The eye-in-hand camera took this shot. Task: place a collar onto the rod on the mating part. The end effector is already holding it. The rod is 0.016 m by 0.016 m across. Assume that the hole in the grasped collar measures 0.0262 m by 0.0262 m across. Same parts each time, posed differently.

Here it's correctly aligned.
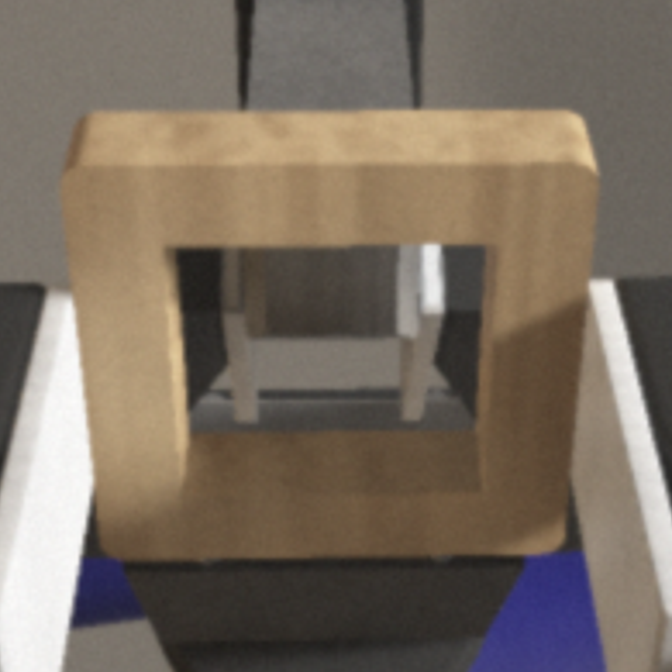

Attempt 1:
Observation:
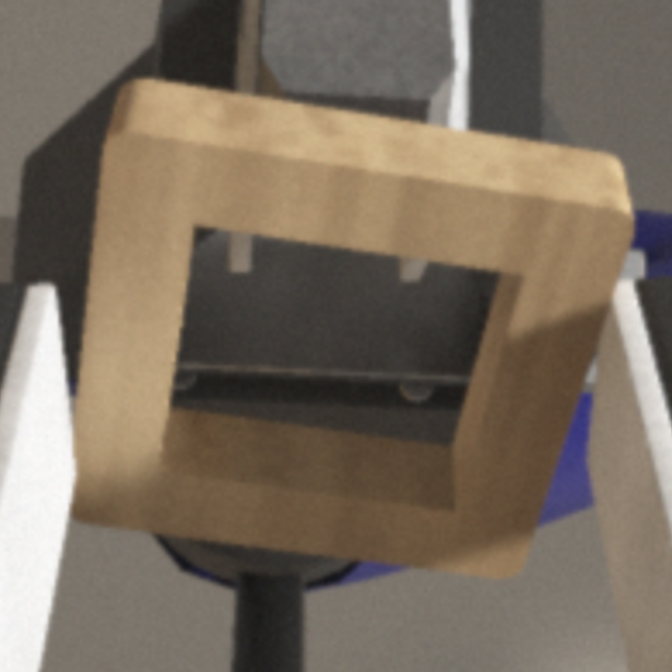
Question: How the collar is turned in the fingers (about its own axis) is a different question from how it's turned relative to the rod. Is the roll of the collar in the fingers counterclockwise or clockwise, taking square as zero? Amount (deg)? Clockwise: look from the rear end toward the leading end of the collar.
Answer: 10° clockwise
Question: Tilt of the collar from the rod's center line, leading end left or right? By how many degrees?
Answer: 1° right
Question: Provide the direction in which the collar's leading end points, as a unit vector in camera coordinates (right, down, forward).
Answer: [0.00, -0.56, 0.83]
